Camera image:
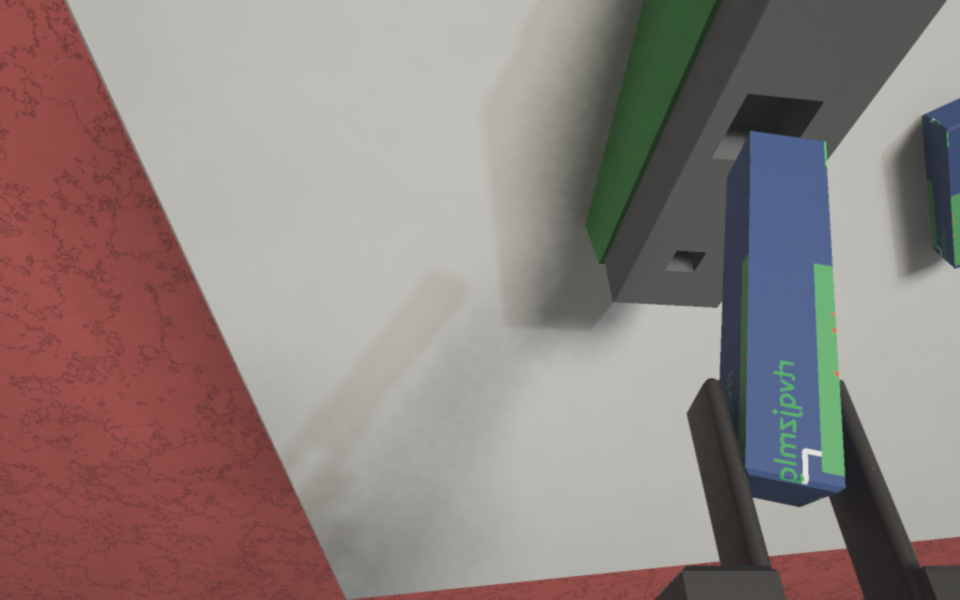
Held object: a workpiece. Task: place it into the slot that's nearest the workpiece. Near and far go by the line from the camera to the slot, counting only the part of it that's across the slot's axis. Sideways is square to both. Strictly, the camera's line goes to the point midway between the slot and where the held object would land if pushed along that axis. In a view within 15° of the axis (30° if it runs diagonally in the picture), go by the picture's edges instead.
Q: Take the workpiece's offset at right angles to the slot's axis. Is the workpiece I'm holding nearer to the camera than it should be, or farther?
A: It's nearer than it should be.
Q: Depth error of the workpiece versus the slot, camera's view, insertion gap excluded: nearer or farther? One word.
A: nearer
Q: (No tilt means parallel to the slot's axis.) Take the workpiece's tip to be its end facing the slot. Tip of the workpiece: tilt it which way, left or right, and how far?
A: 16° to the left
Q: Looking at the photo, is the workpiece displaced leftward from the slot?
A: Yes
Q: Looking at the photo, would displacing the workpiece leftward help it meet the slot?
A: No
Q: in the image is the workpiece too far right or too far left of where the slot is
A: too far left
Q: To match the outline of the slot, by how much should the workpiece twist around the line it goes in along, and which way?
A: Clockwise, 8°.
